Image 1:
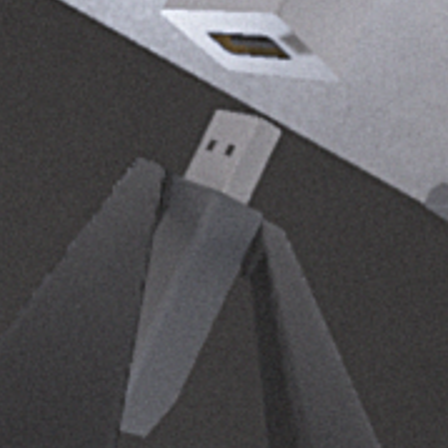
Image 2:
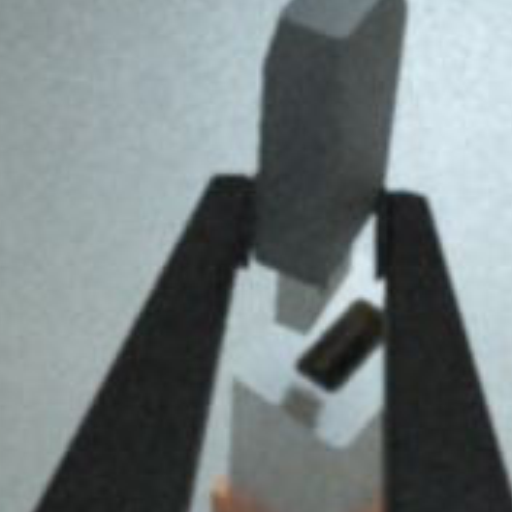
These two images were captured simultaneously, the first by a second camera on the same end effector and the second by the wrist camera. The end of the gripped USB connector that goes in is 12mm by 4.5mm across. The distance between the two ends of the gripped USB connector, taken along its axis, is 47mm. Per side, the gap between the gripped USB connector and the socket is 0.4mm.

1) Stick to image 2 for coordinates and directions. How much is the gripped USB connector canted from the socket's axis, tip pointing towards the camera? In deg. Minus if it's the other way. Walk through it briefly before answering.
Tip at (313, 296)
30 mm back along its center line: (330, 115)
If it were straight, that would be at (330, 132)
The difference has a component of 18.0 px away from the camera
At about 6.95 px/mm, that's 18.0 / 6.95 = 2.6 mm
Its tail end leans asin(2.6 / 30) = 5° that way, so its tip points towards the camera
Answer: +5

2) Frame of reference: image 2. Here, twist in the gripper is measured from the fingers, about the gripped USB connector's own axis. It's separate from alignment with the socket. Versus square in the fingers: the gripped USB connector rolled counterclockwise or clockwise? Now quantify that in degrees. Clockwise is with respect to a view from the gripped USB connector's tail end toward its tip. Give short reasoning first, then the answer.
Across its tip, its midline runs from (296, 289) to (329, 303)
Square in the fingers, that would run from (294, 294) to (331, 298)
So it's rolled about 23° clockwise
Answer: 23° clockwise

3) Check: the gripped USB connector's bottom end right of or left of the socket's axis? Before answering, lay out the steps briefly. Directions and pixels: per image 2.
Tip at (313, 296), socket at (346, 344)
Gap along the axis ≈ 10.1 mm
Pushed straight in, it lands at (308, 343)
Its miss has a component of 38.5 px left
Scale that way ≈ 8.02 px/mm
Offset = 38.5 / 8.02 = 4.8 mm
Answer: Left

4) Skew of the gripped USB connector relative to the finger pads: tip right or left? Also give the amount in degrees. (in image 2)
0°

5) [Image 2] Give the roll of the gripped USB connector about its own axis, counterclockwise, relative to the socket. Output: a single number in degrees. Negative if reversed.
+11
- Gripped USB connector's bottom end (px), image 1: (248, 119)
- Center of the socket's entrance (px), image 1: (248, 45)
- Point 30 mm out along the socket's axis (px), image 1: (160, 226)
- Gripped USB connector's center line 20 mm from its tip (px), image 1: (189, 241)
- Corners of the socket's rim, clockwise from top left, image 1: (208, 33), (268, 37), (289, 57), (229, 52)
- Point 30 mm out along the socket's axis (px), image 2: (367, 193)
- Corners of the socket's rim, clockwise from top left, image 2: (360, 301), (393, 323), (332, 389), (298, 366)
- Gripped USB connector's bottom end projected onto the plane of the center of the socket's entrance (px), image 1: (276, 60)

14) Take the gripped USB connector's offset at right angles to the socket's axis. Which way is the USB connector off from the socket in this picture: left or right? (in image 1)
right
